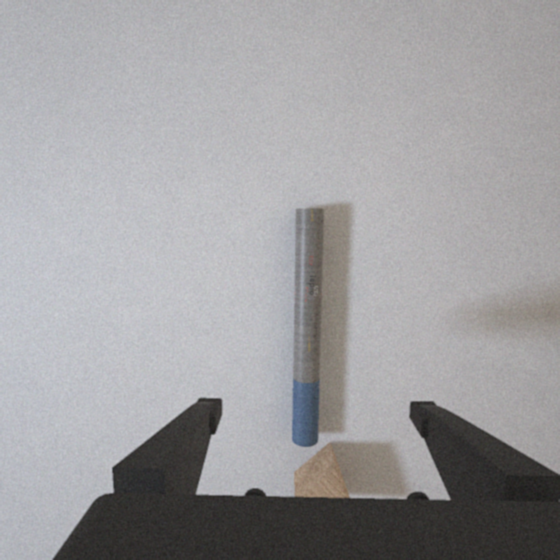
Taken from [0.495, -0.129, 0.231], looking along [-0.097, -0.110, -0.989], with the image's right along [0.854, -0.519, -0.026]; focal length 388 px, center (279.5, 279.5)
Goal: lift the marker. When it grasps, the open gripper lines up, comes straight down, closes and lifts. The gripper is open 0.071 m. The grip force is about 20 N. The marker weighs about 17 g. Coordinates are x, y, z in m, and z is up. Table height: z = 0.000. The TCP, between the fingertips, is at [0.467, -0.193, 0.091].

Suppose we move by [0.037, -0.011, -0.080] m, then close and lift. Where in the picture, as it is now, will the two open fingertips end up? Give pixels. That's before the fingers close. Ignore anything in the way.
[309, 327] and [432, 329]

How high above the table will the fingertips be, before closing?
0.011 m

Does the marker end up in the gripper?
No
